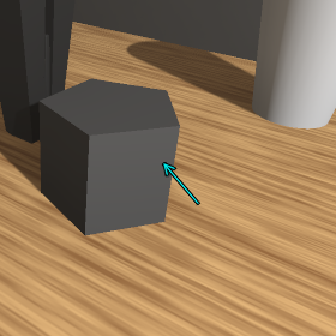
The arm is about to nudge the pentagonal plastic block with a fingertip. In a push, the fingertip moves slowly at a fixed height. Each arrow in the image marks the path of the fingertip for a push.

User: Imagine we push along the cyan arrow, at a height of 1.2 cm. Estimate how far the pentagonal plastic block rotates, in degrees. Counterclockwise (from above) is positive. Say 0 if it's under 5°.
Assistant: 34
